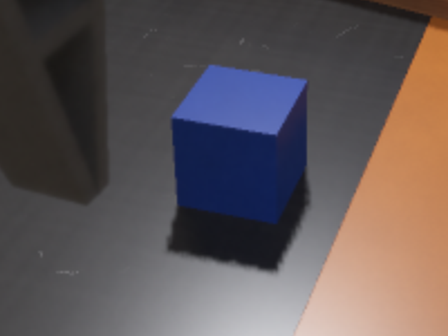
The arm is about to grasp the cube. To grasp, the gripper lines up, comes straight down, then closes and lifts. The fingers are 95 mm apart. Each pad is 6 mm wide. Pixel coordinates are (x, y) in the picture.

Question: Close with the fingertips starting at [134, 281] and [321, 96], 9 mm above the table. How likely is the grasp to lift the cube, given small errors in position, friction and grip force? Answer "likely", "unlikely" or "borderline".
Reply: likely
